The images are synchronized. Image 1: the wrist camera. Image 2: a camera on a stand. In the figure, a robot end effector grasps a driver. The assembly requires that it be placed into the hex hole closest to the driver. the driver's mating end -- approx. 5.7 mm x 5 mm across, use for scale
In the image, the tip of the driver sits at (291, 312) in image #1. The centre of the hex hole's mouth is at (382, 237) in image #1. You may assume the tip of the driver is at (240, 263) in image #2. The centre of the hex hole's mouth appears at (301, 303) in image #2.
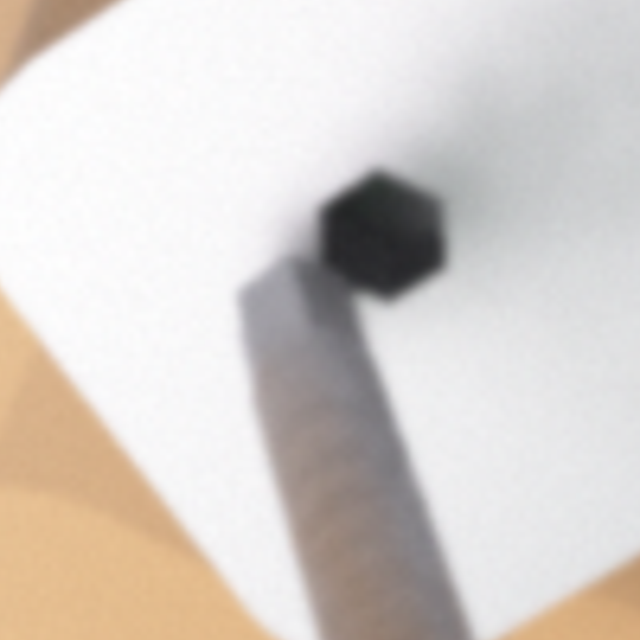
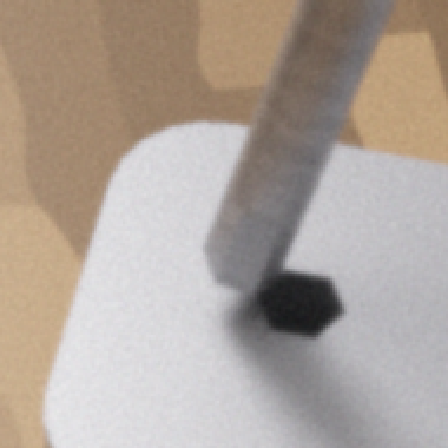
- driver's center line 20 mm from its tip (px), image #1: (346, 484)
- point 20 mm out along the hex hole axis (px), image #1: (347, 422)
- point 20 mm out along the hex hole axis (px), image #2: (316, 120)
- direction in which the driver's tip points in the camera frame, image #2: [-0.16, 0.43, 0.89]
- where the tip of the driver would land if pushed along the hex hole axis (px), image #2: (239, 289)
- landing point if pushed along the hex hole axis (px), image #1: (297, 286)

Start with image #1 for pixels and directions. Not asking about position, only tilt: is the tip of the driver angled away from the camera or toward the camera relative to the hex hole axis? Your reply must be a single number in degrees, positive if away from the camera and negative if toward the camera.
+5

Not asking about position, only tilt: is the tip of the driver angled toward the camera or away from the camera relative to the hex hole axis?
away

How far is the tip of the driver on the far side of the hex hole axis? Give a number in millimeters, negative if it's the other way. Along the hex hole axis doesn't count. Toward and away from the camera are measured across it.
+3.1

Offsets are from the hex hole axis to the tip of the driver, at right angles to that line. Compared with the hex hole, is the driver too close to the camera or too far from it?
Too far

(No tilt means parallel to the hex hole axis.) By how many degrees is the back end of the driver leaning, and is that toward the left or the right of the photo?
11°, toward the right.

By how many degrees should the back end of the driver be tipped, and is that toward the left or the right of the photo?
11°, toward the left.
